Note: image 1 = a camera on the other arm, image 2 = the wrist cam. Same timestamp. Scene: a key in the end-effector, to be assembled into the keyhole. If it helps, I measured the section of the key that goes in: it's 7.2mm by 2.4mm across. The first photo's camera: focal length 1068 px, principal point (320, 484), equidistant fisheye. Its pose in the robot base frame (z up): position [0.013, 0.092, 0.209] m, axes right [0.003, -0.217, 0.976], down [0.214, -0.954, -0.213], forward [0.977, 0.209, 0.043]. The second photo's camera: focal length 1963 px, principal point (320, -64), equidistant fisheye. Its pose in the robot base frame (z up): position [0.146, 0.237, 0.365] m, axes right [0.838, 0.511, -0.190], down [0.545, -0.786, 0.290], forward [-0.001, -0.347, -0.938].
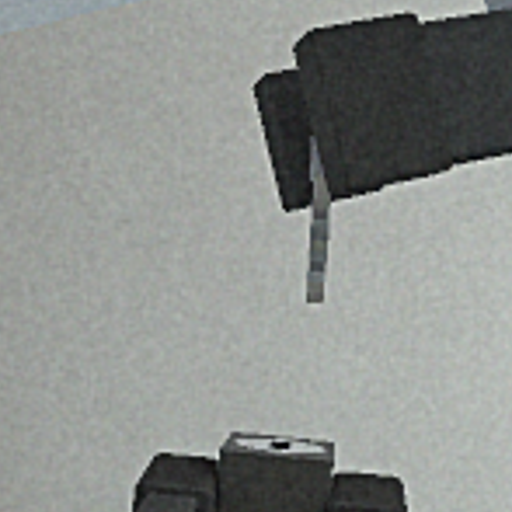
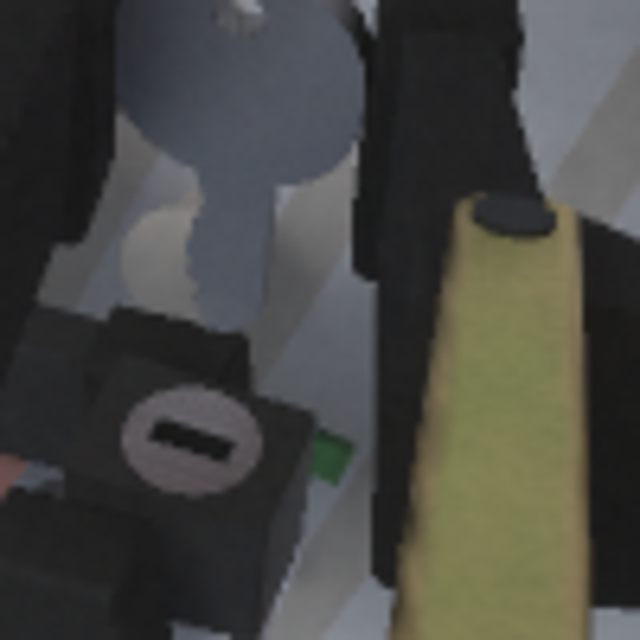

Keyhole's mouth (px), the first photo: (280, 445)
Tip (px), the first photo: (314, 303)
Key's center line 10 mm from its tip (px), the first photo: (319, 234)
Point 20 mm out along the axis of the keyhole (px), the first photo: (293, 307)
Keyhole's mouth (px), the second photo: (191, 440)
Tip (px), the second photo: (220, 321)
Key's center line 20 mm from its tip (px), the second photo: (234, 147)
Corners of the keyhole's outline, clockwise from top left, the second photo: (159, 416), (236, 441), (225, 464), (147, 438)
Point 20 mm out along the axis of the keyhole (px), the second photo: (199, 297)
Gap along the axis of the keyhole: 20.8 mm
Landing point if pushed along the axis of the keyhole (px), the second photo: (210, 470)
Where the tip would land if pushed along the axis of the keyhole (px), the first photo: (299, 445)
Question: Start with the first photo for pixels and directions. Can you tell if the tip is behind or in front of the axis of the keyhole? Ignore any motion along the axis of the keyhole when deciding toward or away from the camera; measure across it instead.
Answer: Behind
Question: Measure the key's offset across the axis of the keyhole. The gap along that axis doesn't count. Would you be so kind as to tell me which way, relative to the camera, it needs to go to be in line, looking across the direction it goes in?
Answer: Toward the camera
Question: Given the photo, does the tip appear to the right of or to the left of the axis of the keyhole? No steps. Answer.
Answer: Right
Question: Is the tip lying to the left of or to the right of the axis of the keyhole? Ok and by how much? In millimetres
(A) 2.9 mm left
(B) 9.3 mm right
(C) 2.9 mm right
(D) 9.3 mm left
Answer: C
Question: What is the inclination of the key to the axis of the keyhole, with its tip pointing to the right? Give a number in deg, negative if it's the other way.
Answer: 1.7
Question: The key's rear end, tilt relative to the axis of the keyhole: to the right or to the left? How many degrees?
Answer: 1.7° left
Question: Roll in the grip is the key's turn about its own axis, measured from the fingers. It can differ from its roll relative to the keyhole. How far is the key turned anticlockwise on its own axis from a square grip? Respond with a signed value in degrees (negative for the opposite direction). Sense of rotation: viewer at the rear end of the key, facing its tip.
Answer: -10.7
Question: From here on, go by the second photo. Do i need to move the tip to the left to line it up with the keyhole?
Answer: Yes
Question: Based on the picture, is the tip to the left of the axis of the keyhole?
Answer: No
